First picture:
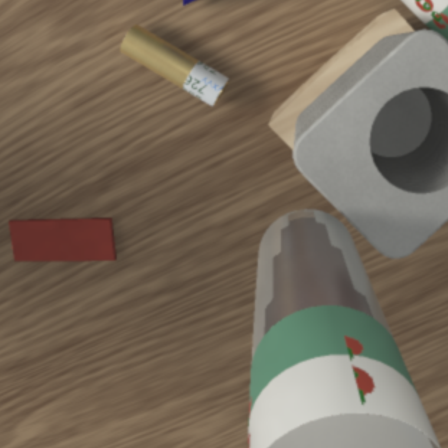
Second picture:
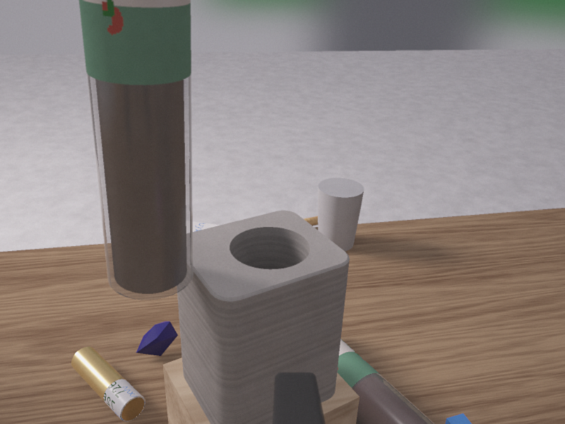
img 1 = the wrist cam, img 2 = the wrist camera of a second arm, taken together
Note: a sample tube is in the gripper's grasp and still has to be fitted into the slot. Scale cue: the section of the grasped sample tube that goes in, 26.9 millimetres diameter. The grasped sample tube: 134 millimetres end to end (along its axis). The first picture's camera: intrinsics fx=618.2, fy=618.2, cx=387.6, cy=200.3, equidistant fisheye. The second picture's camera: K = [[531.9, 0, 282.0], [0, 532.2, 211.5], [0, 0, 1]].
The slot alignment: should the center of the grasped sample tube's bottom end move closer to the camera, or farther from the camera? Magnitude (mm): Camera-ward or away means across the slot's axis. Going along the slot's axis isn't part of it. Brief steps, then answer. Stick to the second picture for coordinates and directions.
The second picture: tip at [151, 276], slot at [269, 246]
The first picture: tip at [307, 255], slot at [423, 141]
Let g be the gap along the axis, d the offset away from the second picture's camera, and s the offset to the right in the second picture
s ≈ -40.9 mm
In the second picture it looks -10.7 mm out along the axis: 0.85 g + 0.52 d + 0.06 s = -10.7
In the first picture it looks -6.8 mm out along the axis: 0.24 g - 0.8 d + 0.54 s = -6.8
Solving: g = 1.7 mm, d = -18.6 mm
Answer: 18.6 mm farther
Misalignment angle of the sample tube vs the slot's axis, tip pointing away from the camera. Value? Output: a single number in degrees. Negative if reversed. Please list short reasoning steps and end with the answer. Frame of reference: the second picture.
If it were straight, the sample tube would be seen about 56° from end-on
It's seen about 55° from end-on
Its tail end leans 56 - 55 = 1° closer to the camera, so its tip points farther from the camera
Answer: 1
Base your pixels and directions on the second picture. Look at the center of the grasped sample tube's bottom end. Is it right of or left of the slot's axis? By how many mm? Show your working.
Tip at [151, 276], slot at [269, 246]
Gap along the axis ≈ 2.0 mm
Pushed straight in, it lands at [151, 281]
Its miss has a component of 118.6 px left
Scale that way ≈ 2.9 px/mm
Offset = 118.6 / 2.9 = 40.9 mm
Answer: 40.9 mm left
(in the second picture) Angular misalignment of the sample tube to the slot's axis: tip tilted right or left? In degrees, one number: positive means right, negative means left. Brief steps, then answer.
Tip at [151, 276]
50 mm back along its center line: [143, 130]
If it were straight, that would be at [136, 129]
The difference has a component of 6.7 px right
At about 3.65 px/mm, that's 6.7 / 3.65 = 1.8 mm
Its tail end leans asin(1.8 / 50) = 2° that way, so its tip points left
Answer: -2
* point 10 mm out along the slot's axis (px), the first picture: [430, 146]
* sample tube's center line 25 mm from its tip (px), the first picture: [312, 288]
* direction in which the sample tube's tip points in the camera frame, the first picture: [-0.18, -0.24, 0.96]
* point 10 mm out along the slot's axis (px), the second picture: [270, 222]
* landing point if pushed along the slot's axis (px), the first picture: [306, 252]
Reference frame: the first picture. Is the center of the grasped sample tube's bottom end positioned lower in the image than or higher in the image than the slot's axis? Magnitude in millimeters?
30.8 mm lower
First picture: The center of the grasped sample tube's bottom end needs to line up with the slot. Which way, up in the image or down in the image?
up
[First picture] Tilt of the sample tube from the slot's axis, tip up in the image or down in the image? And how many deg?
0°
